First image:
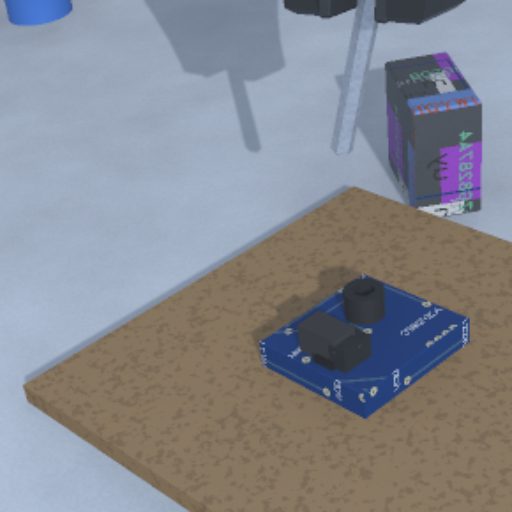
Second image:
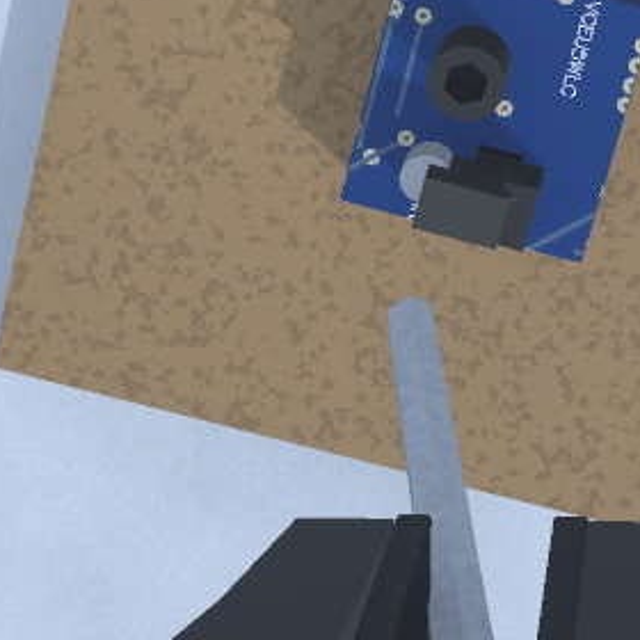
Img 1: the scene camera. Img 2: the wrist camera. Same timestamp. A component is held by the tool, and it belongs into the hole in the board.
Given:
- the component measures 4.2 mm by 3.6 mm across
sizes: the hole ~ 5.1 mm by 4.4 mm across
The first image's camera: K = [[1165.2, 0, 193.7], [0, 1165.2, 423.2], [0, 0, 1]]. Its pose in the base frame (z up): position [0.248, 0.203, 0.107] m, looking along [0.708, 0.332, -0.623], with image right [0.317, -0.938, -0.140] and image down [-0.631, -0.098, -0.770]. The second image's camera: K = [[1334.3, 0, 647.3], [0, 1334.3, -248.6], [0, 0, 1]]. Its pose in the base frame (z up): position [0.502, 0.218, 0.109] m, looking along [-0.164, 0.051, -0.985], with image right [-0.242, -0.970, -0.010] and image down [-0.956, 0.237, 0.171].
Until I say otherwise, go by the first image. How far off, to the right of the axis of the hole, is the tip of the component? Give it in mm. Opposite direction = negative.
-2.6
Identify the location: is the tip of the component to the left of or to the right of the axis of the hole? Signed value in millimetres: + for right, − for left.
-2.6
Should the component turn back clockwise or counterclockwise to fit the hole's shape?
clockwise
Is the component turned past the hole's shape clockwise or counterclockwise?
counterclockwise
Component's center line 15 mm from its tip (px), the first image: (354, 81)
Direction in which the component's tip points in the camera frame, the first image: [-0.06, 0.63, 0.78]
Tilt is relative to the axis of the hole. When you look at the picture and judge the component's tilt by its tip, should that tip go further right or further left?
The tip should go further right.
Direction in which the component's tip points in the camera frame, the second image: [-0.27, -0.23, 0.93]
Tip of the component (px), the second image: (409, 316)
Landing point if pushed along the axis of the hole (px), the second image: (467, 131)
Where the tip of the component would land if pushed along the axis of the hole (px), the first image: (351, 303)
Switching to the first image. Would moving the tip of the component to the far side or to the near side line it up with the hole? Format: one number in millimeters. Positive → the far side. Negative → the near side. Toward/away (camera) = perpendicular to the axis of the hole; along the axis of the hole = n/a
5.0
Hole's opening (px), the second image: (465, 83)
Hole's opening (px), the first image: (363, 289)
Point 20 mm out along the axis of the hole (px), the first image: (358, 204)
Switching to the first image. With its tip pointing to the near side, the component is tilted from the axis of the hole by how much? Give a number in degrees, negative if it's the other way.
-11
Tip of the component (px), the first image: (341, 150)
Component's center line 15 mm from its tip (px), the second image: (429, 444)
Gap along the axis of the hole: 34.4 mm
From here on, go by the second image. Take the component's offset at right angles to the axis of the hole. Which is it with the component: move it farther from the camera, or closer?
Move it closer to the camera, 5.3 mm.
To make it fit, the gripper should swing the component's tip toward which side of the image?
Right
